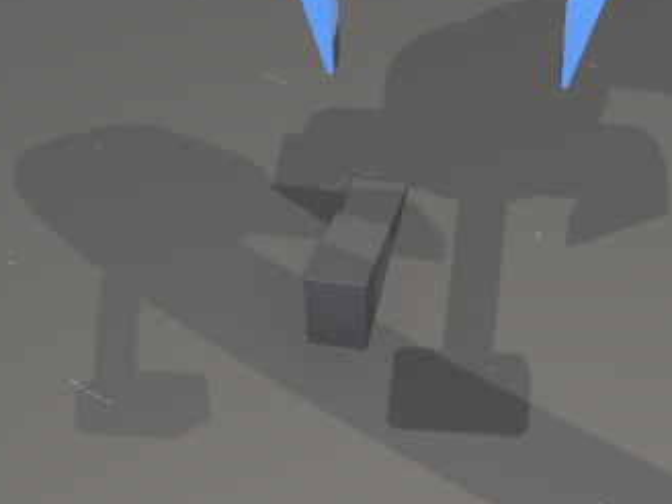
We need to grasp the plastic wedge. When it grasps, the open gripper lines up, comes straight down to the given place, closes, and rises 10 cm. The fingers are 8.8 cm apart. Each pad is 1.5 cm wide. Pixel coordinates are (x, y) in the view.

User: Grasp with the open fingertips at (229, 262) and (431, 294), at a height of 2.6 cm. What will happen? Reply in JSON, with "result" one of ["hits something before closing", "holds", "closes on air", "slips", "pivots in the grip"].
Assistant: {"result": "holds"}
